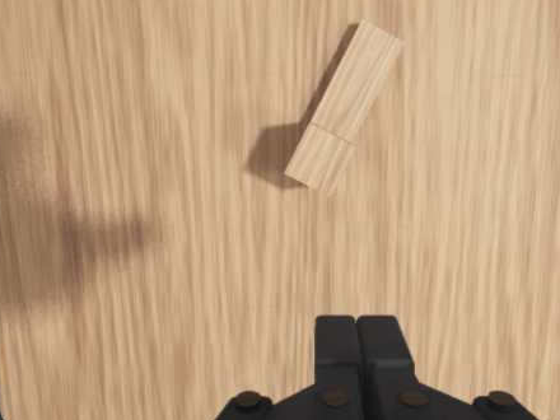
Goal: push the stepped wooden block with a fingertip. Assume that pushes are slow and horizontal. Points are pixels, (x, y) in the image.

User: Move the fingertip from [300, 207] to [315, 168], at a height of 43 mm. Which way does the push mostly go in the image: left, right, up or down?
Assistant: up

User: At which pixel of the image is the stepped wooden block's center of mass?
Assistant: [333, 129]

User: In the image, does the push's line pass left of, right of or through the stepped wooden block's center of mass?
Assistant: Through it

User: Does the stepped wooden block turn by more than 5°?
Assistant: No.
